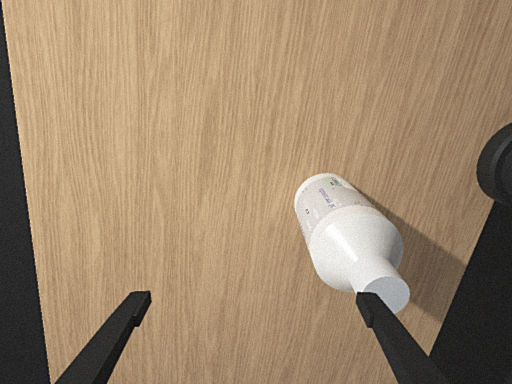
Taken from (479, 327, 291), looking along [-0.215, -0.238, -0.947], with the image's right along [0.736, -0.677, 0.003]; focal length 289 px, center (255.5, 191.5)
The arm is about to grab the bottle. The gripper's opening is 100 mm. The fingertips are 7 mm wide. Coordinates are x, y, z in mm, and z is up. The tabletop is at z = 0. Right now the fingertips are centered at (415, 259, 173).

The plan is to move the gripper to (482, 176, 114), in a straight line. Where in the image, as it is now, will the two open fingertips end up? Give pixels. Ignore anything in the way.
(333, 258) and (475, 258)

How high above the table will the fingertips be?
114 mm

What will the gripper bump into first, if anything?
The bottle
